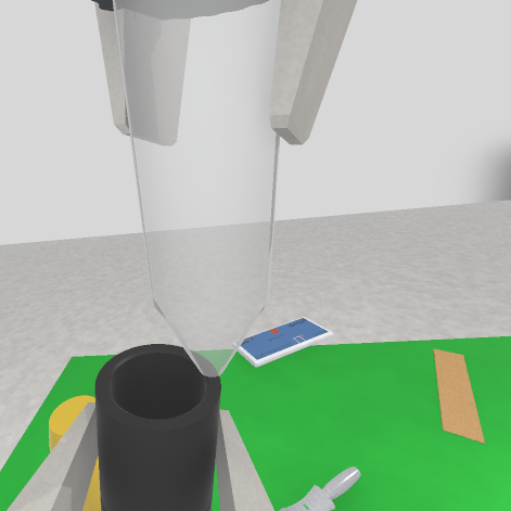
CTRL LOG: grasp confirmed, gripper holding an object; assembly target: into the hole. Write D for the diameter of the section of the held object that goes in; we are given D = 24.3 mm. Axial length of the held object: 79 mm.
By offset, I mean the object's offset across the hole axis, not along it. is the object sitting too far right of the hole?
yes
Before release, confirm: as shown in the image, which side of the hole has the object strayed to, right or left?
Right
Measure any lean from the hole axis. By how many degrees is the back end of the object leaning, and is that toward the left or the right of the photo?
5.4°, toward the left.
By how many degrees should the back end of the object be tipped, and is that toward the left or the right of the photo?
5.4°, toward the right.
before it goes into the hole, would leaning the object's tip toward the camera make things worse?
no
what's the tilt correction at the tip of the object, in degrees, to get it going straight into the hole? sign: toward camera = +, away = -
+10.1°
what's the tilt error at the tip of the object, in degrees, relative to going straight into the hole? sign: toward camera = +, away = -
-10.1°
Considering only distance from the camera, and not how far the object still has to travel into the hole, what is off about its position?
It is too close to the camera
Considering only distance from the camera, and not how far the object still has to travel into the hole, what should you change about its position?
Move it farther from the camera
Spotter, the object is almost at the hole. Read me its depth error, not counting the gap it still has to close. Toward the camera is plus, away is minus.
+10.4 mm
